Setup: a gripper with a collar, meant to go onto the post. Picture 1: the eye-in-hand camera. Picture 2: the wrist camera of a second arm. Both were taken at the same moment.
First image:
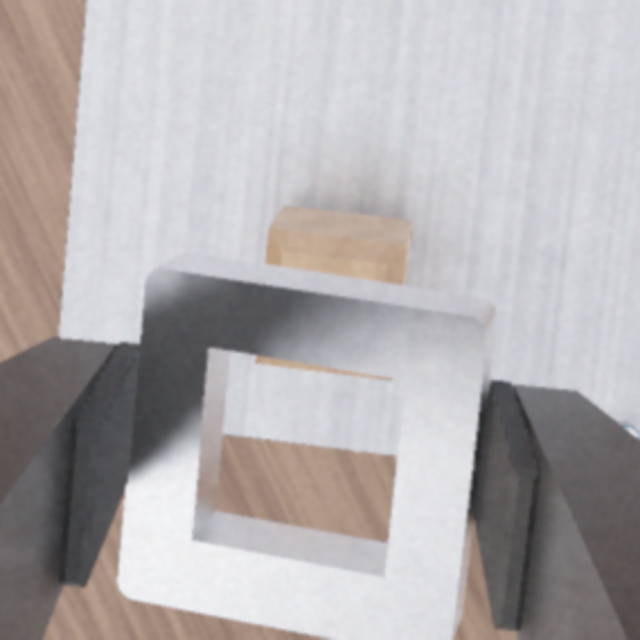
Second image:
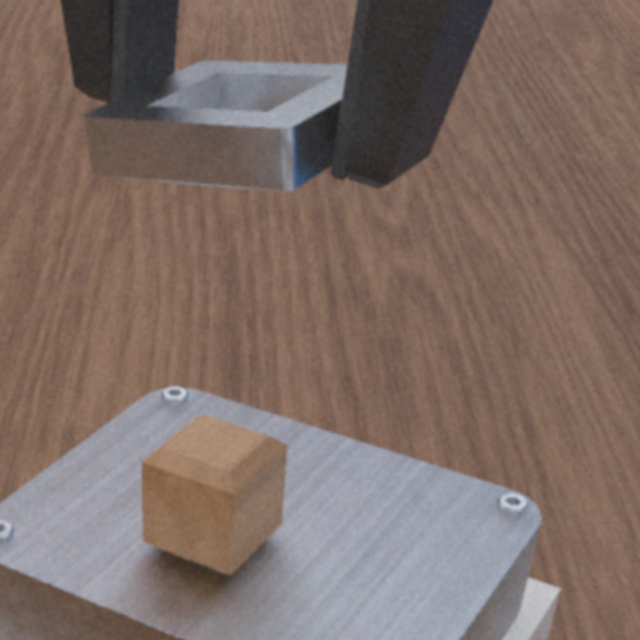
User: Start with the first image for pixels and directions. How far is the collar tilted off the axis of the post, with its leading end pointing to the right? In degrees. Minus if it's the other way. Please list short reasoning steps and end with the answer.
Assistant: Leading end at (316, 436)
10 mm back along its center line: (286, 475)
If it were straight, that would be at (303, 477)
The difference has a component of 17.0 px to the left
At about 12.82 px/mm, that's 17.0 / 12.82 = 1.3 mm
Its back end leans asin(1.3 / 10) = 7° that way, so its leading end points to the right
Answer: 7
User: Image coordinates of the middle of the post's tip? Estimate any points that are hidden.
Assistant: (328, 309)
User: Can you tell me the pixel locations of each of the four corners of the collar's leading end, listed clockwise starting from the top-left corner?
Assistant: (173, 249), (499, 299), (461, 625), (144, 563)
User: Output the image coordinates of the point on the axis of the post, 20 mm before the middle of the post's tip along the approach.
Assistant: (309, 359)
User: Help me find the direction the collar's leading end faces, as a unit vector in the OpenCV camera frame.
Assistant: [0.21, -0.10, 0.97]
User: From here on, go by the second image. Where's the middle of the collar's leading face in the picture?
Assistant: (245, 150)
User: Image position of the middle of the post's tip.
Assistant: (215, 441)
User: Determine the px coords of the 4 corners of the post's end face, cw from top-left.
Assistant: (160, 447), (202, 413), (270, 435), (230, 471)
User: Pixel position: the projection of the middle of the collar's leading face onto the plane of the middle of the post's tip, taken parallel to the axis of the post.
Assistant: (233, 447)
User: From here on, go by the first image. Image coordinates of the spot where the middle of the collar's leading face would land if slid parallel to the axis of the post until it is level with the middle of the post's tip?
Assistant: (355, 313)
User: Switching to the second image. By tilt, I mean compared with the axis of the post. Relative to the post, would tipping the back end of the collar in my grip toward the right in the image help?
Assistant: Yes
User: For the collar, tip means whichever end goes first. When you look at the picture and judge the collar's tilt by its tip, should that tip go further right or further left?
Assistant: The tip should go further left.
